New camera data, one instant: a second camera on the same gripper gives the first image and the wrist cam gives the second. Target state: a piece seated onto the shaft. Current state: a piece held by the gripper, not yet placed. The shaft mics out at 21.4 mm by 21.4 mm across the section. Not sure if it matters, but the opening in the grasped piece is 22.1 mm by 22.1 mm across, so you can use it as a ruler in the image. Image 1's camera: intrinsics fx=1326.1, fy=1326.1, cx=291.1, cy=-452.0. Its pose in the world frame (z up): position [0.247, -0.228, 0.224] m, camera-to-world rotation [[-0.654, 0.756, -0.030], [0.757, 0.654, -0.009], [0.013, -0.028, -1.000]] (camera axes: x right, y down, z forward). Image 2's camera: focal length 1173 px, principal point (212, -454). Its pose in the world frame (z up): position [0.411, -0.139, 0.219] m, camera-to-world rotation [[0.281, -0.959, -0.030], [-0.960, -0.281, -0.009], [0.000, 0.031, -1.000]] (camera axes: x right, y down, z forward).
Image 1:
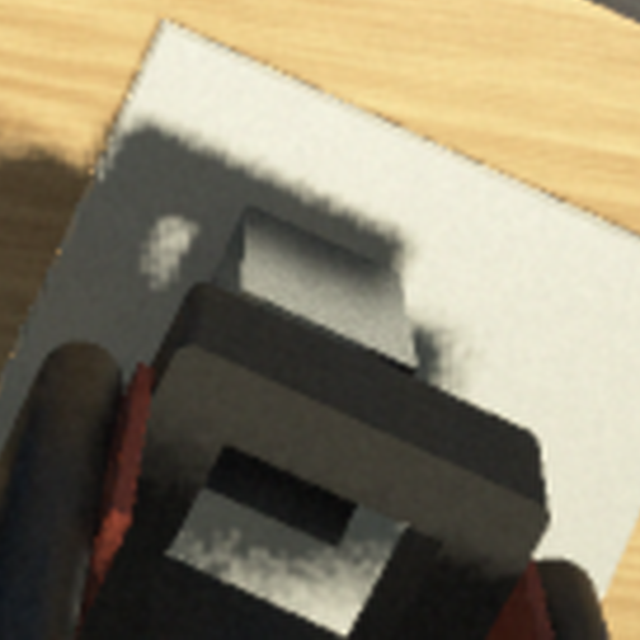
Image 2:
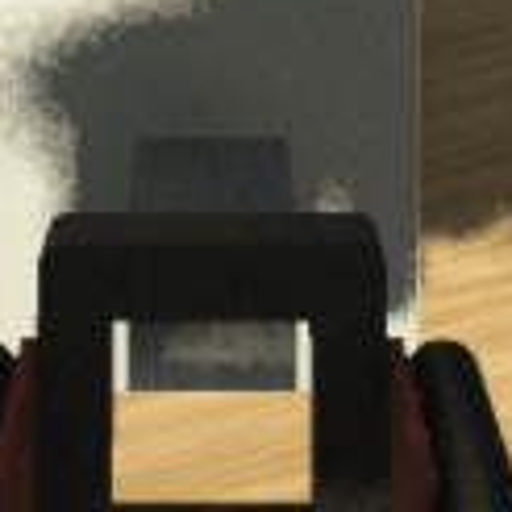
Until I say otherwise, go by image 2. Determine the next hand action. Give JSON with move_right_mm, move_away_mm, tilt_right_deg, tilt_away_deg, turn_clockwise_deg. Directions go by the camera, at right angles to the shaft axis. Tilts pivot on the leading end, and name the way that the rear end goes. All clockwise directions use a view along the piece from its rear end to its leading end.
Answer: {"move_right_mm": 0.0, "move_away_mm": 0.0, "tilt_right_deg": 0, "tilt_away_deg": 11, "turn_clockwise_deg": 0}
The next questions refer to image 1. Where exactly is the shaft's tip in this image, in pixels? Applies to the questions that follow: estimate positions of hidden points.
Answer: (290, 418)
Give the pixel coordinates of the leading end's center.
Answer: (291, 505)
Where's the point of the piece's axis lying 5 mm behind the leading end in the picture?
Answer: (287, 549)
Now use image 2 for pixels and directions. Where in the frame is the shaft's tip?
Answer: (211, 308)
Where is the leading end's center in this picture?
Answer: (211, 391)
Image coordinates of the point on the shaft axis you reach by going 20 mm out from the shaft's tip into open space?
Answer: (211, 434)
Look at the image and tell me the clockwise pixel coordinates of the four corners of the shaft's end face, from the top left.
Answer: (126, 224), (297, 224), (297, 392), (126, 392)
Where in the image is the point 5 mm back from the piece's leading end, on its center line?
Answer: (212, 416)
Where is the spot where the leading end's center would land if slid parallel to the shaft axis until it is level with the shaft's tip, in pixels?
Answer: (211, 308)
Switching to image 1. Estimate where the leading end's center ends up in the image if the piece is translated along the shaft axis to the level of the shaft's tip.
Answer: (289, 418)
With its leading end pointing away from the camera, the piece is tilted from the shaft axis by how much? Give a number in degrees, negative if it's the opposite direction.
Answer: -10
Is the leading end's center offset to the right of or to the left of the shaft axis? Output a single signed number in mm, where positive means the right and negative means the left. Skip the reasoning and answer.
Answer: 0.0
